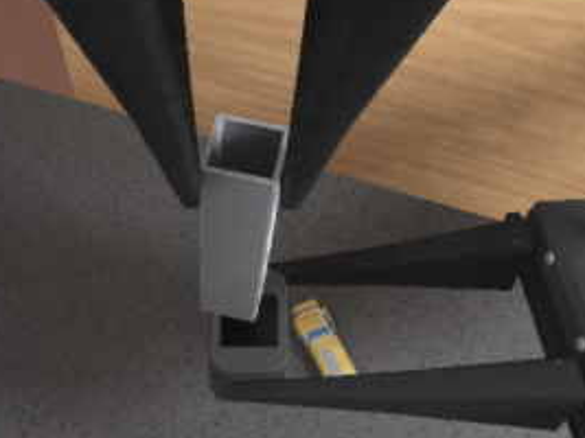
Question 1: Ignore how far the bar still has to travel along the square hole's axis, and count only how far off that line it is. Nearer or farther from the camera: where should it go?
nearer

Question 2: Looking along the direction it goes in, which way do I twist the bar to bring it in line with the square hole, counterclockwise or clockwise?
Twist it 12° counterclockwise.

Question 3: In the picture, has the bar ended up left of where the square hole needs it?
Yes

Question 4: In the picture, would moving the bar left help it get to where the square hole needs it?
No

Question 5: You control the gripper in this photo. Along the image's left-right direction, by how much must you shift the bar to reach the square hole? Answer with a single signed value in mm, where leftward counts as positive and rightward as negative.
-5.8 mm

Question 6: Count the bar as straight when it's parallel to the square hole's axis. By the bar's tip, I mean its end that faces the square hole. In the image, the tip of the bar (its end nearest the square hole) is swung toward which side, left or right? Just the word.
left

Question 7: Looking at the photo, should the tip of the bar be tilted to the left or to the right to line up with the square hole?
To the right.

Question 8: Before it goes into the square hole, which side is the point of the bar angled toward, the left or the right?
It's angled toward the left.

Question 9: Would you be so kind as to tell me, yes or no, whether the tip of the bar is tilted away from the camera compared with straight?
Yes

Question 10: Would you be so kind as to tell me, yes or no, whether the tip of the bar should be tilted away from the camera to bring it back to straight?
No

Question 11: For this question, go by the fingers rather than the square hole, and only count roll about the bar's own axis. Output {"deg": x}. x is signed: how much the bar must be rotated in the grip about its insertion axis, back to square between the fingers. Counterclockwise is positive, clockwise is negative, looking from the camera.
{"deg": 12}

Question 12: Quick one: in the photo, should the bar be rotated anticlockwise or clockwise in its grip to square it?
It should be rotated anticlockwise in its grip.
